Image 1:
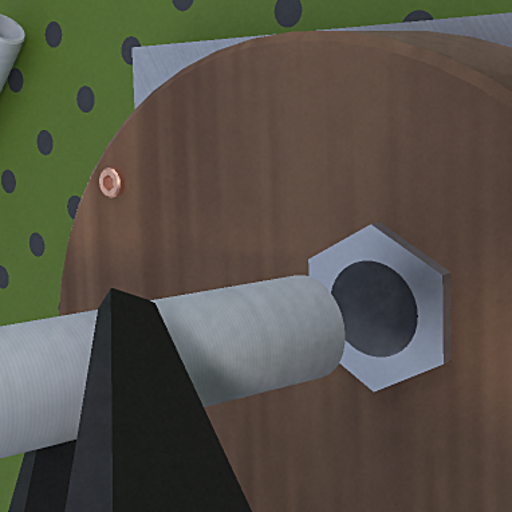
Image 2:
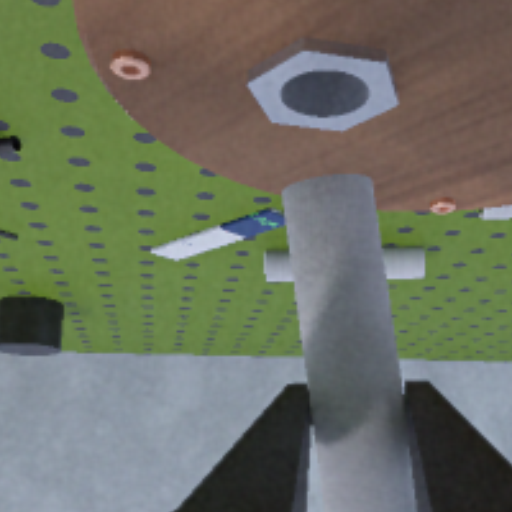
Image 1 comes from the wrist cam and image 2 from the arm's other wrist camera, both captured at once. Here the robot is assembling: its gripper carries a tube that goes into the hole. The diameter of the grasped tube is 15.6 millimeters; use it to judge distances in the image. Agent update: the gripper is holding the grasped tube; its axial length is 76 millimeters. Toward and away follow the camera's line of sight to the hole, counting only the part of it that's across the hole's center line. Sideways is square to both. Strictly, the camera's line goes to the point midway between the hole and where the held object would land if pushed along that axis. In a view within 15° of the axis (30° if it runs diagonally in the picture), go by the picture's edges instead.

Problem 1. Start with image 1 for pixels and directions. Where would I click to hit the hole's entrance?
(372, 308)
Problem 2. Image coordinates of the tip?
(306, 326)
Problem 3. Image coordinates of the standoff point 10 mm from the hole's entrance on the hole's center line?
(337, 321)
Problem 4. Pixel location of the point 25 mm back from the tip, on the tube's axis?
(172, 354)
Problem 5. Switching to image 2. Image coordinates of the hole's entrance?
(324, 95)
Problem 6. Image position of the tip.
(327, 187)
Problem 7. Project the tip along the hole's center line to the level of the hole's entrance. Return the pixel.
(325, 97)
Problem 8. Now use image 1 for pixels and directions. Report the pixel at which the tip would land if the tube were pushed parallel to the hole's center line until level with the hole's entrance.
(368, 304)
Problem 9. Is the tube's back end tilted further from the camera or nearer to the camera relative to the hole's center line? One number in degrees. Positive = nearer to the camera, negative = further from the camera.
-9.4
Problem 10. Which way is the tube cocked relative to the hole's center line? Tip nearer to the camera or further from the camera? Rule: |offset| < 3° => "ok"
nearer
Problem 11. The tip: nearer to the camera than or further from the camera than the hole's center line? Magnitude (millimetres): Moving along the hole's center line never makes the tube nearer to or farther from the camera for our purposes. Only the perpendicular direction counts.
0 mm
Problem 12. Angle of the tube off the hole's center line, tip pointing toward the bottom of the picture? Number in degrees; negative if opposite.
5.4
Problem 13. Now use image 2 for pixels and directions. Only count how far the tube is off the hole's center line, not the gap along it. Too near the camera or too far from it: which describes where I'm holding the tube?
Too far from it.
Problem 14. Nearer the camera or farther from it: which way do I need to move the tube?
Nearer the camera.
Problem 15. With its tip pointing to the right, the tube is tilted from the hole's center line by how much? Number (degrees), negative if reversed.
-6.7
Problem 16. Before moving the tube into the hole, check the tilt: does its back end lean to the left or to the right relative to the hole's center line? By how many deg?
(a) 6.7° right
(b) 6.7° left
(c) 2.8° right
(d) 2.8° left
a
